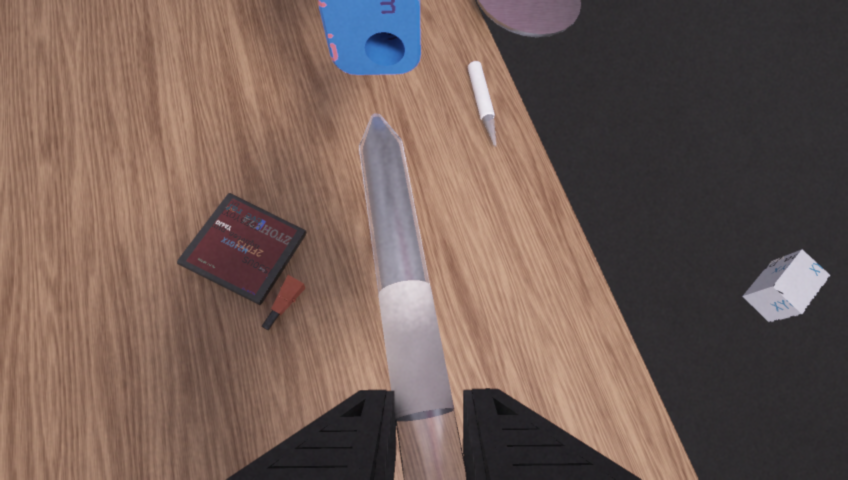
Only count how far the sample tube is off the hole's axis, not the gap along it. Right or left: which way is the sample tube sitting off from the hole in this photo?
left

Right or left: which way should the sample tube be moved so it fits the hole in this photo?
right

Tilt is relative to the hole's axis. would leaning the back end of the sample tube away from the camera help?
yes

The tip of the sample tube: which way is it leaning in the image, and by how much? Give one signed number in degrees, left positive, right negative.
9°

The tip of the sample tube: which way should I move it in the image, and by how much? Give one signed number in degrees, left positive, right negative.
-9°
